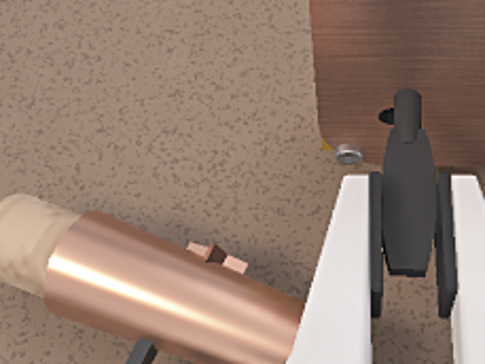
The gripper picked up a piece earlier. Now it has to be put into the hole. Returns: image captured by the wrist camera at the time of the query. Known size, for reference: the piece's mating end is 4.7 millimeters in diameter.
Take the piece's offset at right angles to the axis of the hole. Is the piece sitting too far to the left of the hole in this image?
No
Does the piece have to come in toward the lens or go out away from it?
out
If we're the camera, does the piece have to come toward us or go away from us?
away from us
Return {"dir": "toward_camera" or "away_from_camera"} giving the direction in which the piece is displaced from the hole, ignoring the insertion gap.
{"dir": "toward_camera"}
